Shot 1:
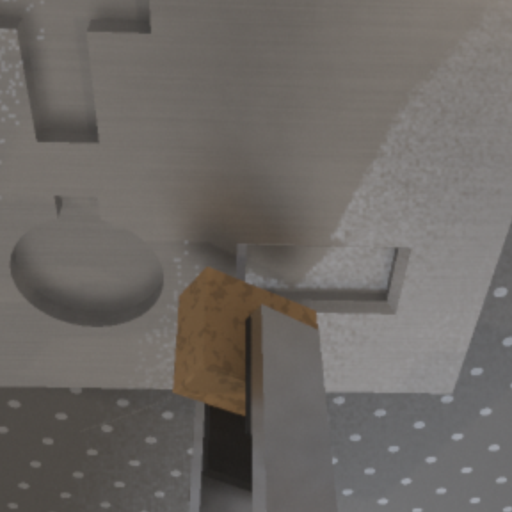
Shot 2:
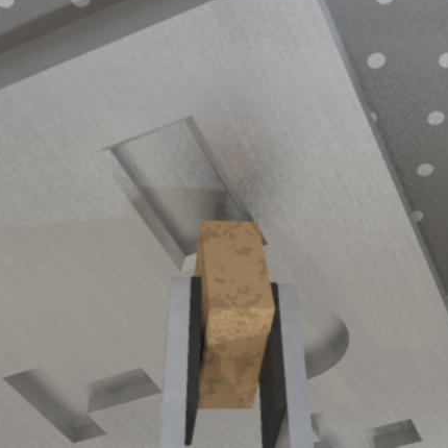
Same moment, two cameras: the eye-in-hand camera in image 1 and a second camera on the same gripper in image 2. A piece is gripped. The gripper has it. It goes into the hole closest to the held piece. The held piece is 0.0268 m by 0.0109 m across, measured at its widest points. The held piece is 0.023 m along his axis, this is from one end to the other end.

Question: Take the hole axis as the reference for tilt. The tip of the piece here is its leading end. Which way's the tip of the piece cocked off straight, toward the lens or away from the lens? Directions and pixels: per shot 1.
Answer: Toward
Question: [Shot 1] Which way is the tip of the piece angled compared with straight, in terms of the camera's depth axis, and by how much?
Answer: Toward the camera, 5.8°
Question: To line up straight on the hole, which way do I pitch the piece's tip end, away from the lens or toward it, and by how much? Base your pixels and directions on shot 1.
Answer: Away from the lens, 5.8°
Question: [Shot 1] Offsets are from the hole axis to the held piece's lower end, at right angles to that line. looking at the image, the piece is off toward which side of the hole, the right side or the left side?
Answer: the left side
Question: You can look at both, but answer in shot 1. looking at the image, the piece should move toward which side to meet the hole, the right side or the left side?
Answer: the right side
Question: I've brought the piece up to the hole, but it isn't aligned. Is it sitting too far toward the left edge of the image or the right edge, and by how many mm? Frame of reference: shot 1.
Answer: The left edge, 15 mm
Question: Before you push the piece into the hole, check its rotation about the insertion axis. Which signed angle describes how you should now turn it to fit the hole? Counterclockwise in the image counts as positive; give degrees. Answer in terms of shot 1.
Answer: +31.4°
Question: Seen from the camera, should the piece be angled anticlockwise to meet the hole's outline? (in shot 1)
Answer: Yes
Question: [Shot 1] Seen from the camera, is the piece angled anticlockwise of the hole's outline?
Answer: No
